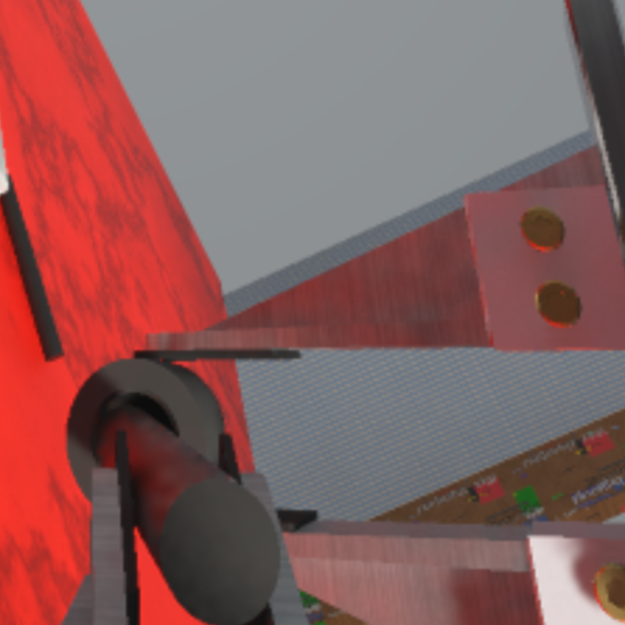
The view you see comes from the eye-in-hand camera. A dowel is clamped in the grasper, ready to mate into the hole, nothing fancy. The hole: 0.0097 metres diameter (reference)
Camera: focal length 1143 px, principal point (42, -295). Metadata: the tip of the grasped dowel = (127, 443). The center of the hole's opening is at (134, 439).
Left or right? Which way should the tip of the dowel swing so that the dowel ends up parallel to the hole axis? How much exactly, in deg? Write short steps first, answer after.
Tip at (127, 443)
50 mm back along its center line: (180, 504)
If it were straight, that would be at (28, 471)
The difference has a component of 147.3 px right
At about 12.14 px/mm, that's 147.3 / 12.14 = 12.1 mm
Its tail end leans asin(12.1 / 50) = 14° that way, so its tip points left
Answer: 14° right

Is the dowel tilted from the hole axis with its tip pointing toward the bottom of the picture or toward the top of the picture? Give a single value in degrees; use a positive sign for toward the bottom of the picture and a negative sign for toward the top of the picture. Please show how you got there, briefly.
Tip at (127, 443)
50 mm back along its center line: (180, 504)
If it were straight, that would be at (28, 471)
The difference has a component of 32.3 px toward the bottom of the picture
At about 14.91 px/mm, that's 32.3 / 14.91 = 2.2 mm
Its tail end leans asin(2.2 / 50) = 3° that way, so its tip points toward the top of the picture
Answer: -3
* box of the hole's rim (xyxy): [95, 392, 174, 488]
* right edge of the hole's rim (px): (174, 439)
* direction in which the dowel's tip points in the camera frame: [-0.02, 0.47, 0.88]

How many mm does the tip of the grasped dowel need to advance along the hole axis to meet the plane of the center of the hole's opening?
Unclear from nearly end-on: about 0 to 13 mm. A look from the side would settle it.
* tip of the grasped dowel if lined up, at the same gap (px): (133, 439)
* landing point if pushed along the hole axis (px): (128, 443)
